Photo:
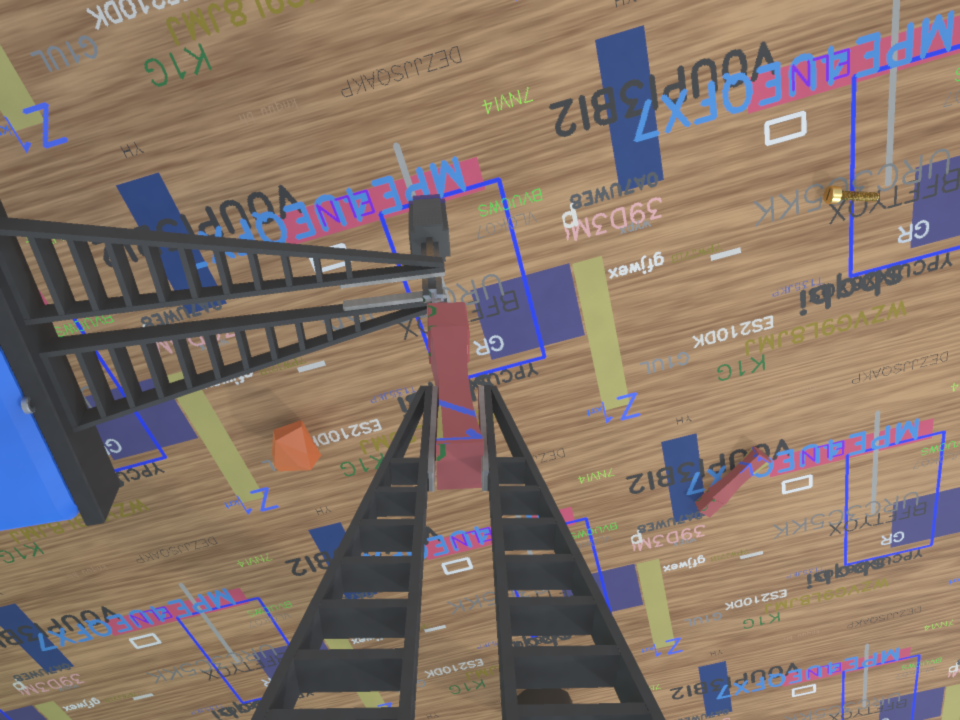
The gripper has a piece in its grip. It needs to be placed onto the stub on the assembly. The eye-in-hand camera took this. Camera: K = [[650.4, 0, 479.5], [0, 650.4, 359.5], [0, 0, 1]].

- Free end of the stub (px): [433, 299]
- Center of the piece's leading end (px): [446, 318]
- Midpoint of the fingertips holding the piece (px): [458, 394]
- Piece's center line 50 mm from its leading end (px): [457, 440]
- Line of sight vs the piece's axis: 31 degrees
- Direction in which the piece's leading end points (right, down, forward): [-0.09, -0.56, 0.82]
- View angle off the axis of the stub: 25 degrees
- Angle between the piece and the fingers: 5 degrees
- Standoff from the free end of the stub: 11.4 mm
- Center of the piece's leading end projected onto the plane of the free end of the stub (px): [444, 301]
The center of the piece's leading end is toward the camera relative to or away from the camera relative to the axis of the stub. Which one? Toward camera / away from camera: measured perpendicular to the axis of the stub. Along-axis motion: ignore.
Away
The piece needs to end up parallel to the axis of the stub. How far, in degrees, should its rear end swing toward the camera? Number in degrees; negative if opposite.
4
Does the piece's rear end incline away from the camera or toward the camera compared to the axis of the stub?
Away
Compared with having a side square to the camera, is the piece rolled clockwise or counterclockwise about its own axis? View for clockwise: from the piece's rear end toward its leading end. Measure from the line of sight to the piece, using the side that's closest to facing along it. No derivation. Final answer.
Clockwise
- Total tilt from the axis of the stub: 4 degrees
